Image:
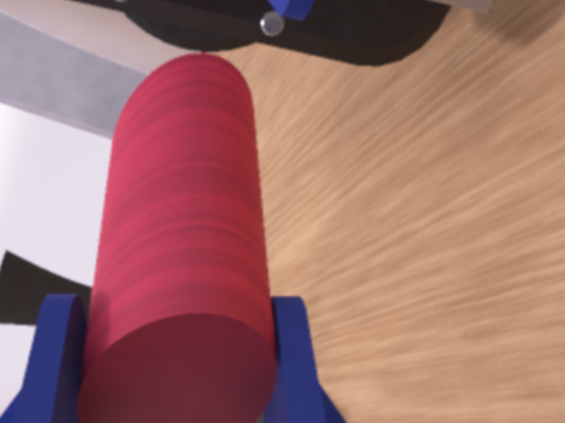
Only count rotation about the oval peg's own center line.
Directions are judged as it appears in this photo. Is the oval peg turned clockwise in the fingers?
Yes

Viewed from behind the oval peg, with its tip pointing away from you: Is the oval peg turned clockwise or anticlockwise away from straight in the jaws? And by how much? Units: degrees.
Clockwise, 20°

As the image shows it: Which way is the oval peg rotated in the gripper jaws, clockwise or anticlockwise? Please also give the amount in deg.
Clockwise, 20°
